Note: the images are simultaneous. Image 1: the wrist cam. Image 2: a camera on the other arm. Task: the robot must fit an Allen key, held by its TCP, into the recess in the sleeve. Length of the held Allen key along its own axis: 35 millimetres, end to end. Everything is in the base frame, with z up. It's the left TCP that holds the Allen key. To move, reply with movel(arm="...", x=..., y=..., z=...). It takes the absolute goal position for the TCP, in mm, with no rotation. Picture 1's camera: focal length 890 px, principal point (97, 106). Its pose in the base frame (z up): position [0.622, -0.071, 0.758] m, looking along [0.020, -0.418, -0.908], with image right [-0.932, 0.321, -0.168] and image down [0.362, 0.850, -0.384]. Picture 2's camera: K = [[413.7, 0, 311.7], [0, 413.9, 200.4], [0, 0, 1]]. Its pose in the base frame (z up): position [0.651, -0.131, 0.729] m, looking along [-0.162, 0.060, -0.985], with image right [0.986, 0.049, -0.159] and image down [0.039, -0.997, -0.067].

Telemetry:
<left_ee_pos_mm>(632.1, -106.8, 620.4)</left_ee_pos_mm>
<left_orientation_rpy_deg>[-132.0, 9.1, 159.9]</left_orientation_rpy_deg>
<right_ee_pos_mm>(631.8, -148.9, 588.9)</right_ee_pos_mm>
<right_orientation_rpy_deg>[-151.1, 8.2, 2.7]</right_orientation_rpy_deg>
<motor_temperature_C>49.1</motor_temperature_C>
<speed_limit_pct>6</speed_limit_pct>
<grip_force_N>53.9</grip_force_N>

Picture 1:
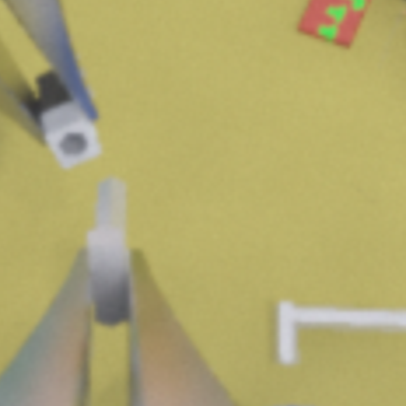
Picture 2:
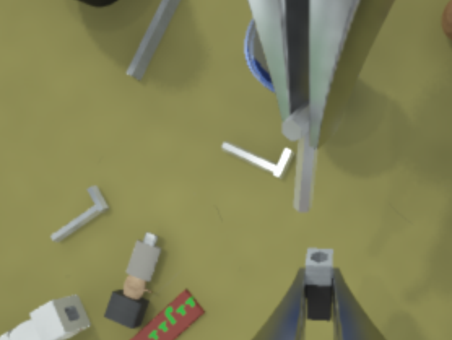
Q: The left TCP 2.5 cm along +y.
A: movel(arm="left", x=632.1, y=-81.8, z=620.4)
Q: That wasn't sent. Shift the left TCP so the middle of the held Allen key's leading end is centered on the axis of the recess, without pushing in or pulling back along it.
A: movel(arm="left", x=637.2, y=-106.7, z=619.9)
